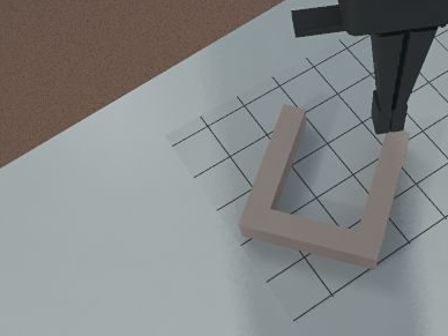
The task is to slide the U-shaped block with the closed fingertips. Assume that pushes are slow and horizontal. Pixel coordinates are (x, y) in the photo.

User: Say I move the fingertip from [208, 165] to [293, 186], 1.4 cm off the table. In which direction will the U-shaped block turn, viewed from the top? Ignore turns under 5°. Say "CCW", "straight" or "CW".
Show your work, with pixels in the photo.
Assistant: In the photo, it goes mostly right.
The center of mass is at [323, 195].
The push's line passes through the center of mass.
Pushing right, through the center of mass, slides it with almost no turn.
Answer: straight
